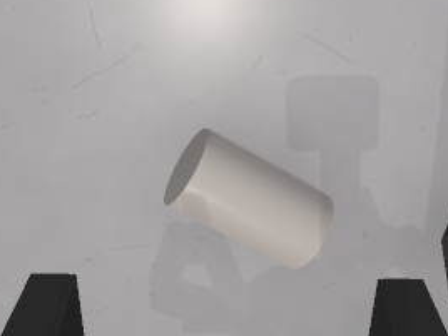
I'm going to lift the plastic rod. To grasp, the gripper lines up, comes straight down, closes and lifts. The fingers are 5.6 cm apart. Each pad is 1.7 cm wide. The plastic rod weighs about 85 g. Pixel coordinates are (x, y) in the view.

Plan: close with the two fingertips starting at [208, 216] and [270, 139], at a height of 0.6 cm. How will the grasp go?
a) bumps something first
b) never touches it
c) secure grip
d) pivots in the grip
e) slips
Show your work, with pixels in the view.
Way in: clear.
The fingers overlap it by 3.6 cm from their tips.
Width at the pads: 4.0 cm
Once gripped, the pads press on it head-on.
Weight: about 85 g
Center of mass: [248, 199], 0.5 cm horizontally from the middle of where it's gripped
The pads can hold that.
Answer: c
